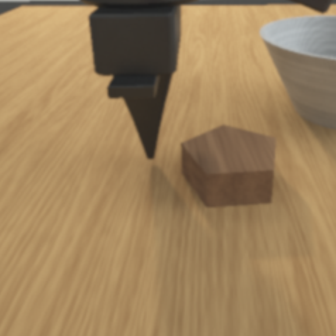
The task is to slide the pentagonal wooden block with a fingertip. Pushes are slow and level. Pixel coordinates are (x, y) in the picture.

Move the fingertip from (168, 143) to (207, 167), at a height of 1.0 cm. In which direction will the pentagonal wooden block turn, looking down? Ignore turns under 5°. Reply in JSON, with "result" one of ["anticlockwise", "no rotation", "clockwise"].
{"result": "anticlockwise"}
